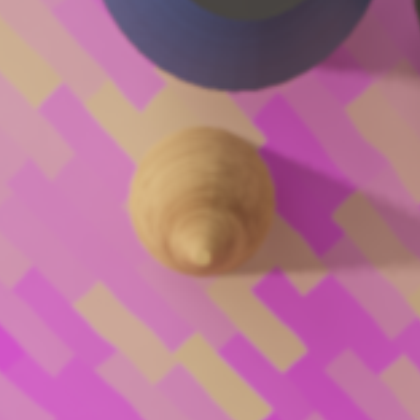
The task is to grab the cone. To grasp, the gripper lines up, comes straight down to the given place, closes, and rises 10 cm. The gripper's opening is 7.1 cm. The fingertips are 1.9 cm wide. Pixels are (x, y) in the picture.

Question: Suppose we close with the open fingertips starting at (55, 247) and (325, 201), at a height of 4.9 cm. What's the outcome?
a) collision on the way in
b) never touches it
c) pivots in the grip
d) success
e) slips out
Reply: d
